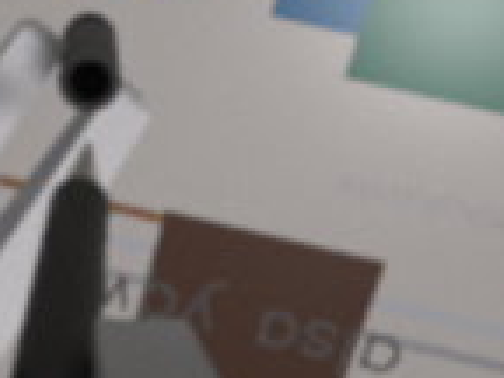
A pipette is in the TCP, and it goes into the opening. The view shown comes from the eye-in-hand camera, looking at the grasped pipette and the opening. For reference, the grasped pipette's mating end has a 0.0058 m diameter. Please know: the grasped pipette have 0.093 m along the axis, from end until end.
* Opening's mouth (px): [89, 81]
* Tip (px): [88, 145]
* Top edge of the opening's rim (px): [90, 58]
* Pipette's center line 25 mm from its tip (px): [79, 209]
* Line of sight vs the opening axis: 14°
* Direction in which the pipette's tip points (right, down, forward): [0.12, -0.31, 0.94]
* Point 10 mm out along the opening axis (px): [89, 98]
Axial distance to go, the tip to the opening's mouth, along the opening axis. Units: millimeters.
Unclear when looking along the axis: about 2 to 18 mm. A side view would settle it.
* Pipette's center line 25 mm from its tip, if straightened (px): [88, 210]
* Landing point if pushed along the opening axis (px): [88, 125]
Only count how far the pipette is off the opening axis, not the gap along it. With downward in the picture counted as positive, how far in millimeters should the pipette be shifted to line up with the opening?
-6.5 mm
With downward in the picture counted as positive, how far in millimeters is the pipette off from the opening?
+6.5 mm
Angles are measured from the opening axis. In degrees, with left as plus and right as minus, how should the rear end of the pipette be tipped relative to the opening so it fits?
-2°
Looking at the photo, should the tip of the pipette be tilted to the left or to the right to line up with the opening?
To the left.
